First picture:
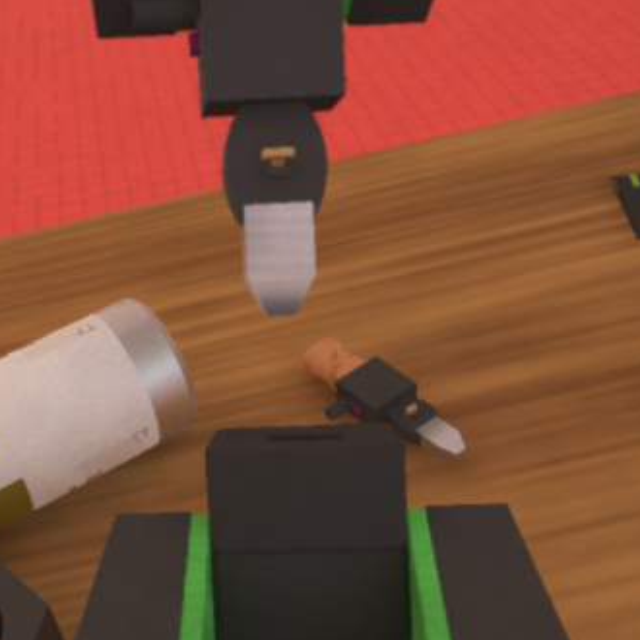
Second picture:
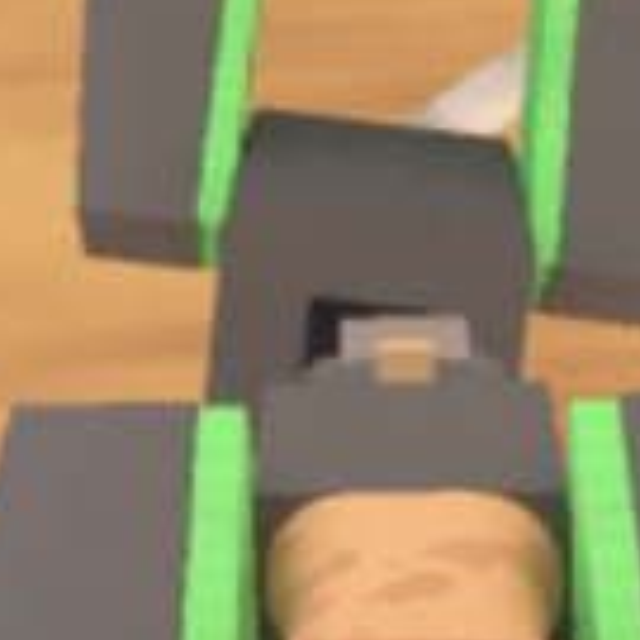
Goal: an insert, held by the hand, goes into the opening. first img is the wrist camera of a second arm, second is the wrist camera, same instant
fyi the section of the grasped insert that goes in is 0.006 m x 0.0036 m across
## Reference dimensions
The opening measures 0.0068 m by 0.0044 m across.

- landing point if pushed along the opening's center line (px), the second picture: [401, 269]
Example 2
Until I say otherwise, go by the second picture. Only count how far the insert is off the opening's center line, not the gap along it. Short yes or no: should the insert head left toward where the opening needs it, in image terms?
Yes
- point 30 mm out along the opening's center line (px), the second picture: [362, 556]
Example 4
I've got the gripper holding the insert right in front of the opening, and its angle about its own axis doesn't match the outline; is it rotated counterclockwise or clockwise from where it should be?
It's rotated 9° counterclockwise from where it should be.
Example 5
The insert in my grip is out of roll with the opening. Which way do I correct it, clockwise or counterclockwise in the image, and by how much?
Clockwise, by 9°.
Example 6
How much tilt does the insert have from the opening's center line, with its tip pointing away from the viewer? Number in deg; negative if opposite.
0
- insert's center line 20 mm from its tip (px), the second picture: [409, 476]
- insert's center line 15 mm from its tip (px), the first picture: [272, 144]
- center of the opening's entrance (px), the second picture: [366, 342]
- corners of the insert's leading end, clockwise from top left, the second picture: [378, 318], [428, 317], [429, 346], [379, 347]
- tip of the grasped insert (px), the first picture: [280, 315]
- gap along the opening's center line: 11.6 mm
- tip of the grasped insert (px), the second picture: [404, 332]
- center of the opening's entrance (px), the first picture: [302, 436]
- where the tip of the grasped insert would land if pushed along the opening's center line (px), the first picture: [286, 443]
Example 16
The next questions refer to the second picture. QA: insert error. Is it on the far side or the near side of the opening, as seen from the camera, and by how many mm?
Near side, 4.2 mm
